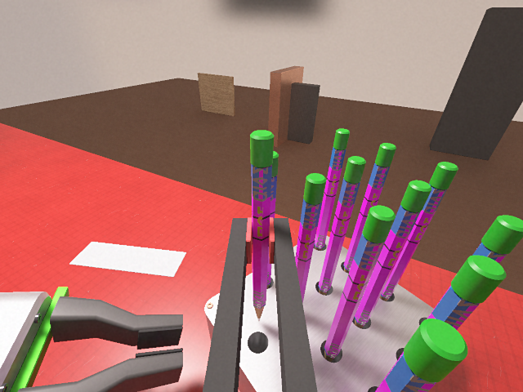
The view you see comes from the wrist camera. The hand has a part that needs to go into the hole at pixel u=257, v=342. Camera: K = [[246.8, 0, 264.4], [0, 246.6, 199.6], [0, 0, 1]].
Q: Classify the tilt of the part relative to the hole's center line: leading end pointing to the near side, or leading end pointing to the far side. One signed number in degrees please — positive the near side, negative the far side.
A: 0
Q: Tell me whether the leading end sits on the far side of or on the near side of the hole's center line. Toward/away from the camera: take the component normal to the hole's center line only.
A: far side
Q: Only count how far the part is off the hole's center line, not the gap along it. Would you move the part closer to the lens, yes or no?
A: Yes
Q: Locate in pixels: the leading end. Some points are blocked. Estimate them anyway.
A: (258, 320)
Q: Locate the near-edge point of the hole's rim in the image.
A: (257, 353)
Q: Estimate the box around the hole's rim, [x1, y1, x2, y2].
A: [247, 331, 268, 353]
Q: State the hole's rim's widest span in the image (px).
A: 22 px
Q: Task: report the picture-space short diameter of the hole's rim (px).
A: 21 px
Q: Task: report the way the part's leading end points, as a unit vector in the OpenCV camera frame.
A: [-0.02, 0.83, 0.56]
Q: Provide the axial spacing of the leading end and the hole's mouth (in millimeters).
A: 1.4 mm
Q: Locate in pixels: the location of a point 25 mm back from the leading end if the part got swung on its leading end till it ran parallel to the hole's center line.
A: (259, 300)
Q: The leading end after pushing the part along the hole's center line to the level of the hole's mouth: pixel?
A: (258, 321)
